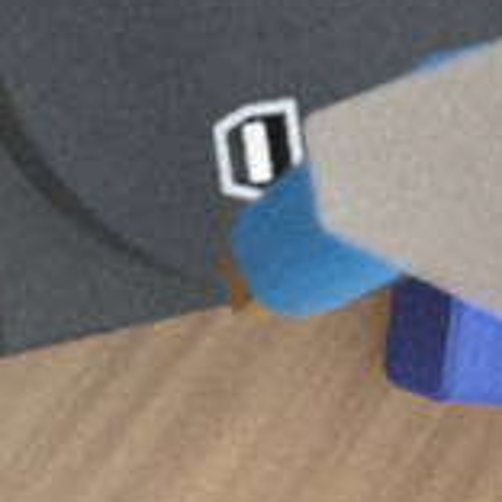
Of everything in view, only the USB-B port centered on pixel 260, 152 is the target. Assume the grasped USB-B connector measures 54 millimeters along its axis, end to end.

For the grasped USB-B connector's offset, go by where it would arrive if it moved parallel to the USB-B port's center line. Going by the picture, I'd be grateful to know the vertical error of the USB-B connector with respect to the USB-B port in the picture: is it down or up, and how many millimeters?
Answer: Down, 14 mm
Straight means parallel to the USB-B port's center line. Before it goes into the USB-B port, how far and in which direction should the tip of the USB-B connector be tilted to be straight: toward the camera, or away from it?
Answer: 4.5° toward the camera
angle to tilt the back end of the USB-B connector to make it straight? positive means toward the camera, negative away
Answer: -4.5°
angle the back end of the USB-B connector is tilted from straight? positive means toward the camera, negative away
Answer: +4.5°
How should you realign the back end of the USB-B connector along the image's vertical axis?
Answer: Tilt it down
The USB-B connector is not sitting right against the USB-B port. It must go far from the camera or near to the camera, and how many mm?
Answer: Far from the camera, by 5 mm.
